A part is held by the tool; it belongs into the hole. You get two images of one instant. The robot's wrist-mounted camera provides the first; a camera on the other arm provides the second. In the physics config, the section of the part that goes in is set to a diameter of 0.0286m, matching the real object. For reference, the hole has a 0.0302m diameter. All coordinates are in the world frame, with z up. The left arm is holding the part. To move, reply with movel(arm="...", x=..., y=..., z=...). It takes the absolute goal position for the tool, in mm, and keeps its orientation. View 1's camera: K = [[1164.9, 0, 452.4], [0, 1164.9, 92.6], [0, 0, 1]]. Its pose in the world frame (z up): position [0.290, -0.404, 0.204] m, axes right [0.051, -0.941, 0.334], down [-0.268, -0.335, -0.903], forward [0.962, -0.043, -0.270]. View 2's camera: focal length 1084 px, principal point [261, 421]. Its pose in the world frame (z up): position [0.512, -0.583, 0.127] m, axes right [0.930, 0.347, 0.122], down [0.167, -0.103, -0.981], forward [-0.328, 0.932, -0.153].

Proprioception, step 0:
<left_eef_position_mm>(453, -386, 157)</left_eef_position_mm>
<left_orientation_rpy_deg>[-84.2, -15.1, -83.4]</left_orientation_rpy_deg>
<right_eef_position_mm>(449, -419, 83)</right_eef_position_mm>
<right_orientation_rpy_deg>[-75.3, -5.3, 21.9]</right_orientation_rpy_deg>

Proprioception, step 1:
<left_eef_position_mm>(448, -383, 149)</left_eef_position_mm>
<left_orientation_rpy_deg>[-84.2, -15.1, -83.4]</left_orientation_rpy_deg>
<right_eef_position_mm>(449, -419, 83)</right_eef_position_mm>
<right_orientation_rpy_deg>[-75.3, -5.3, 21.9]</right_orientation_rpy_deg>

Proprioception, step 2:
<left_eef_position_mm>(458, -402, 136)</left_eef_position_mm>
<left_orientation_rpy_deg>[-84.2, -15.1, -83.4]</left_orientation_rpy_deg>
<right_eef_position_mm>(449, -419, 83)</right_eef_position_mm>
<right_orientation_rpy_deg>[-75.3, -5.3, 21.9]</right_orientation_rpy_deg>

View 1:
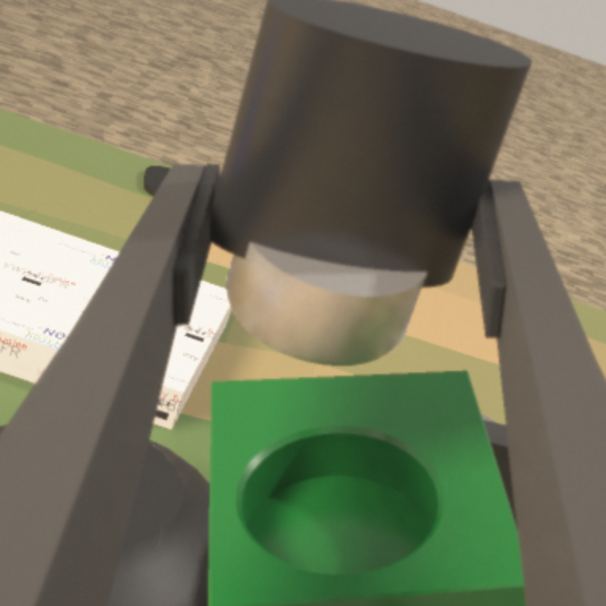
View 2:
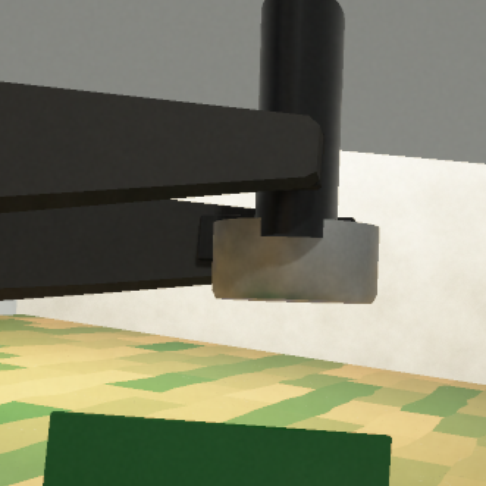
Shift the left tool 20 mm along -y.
movel(arm="left", x=458, y=-422, z=136)
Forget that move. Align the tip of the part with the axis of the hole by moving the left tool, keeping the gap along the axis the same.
movel(arm="left", x=447, y=-409, z=136)
